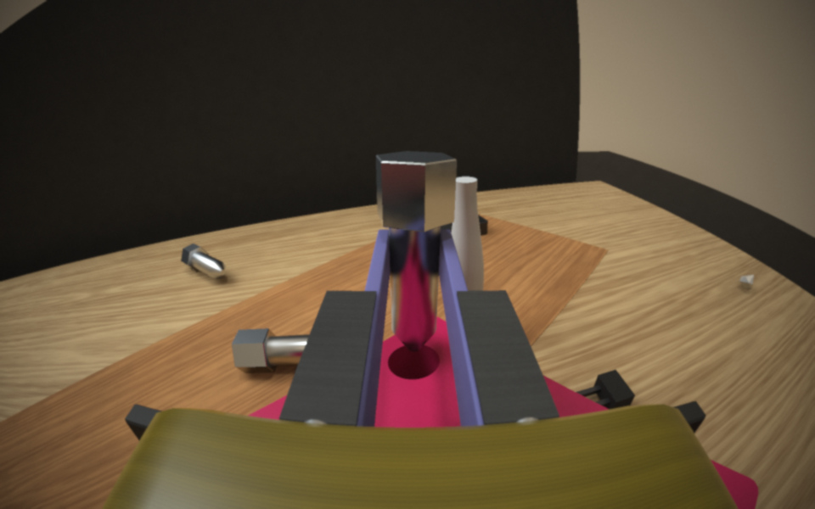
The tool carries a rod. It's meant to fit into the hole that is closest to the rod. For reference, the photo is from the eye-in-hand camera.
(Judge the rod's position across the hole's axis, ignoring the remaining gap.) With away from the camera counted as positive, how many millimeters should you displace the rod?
-5.6 mm
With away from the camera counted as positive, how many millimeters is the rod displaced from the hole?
5.6 mm
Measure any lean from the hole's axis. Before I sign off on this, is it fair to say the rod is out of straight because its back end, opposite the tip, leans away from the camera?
Yes
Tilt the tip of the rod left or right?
Right
